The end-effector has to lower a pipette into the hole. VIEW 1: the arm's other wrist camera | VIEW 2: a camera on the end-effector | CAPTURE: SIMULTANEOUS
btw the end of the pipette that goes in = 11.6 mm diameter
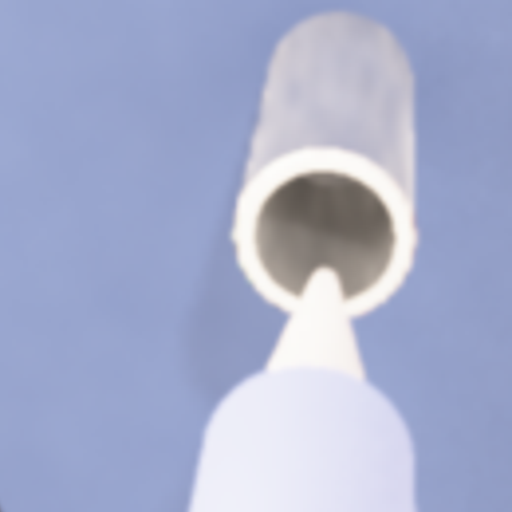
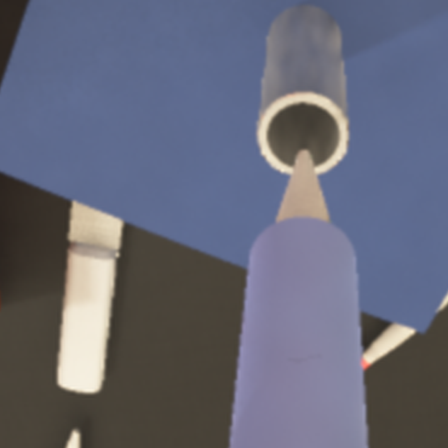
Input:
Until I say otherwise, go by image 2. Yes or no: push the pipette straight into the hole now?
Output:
Yes. It's lined up and straight, so slide it straight in.
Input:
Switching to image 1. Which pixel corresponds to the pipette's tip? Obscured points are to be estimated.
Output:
(324, 281)
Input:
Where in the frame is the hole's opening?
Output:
(324, 237)
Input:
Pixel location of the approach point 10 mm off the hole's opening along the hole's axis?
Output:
(320, 274)
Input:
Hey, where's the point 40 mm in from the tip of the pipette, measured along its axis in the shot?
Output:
(306, 477)
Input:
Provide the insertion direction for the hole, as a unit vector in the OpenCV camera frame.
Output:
[0.11, -0.26, 0.96]
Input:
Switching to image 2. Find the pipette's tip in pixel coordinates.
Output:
(304, 155)
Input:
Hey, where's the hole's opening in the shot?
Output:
(303, 136)
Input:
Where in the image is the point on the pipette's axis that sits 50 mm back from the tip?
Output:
(301, 309)
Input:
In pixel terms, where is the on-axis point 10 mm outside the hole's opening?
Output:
(302, 159)
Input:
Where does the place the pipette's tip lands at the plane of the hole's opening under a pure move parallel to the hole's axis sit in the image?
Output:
(304, 133)
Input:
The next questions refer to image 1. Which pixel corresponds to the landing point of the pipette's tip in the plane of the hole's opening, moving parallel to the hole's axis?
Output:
(327, 243)
